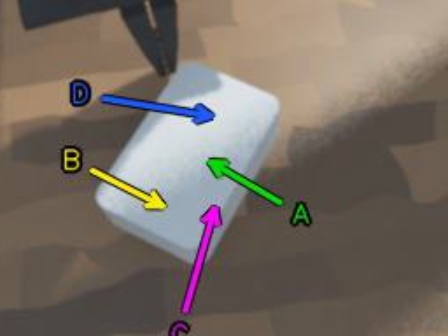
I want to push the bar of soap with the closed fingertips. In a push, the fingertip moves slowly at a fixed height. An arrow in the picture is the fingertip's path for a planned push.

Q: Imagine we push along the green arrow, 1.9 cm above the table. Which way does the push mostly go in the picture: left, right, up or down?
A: left

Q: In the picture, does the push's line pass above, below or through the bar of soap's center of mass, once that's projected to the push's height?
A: Through it

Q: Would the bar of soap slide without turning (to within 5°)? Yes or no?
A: Yes
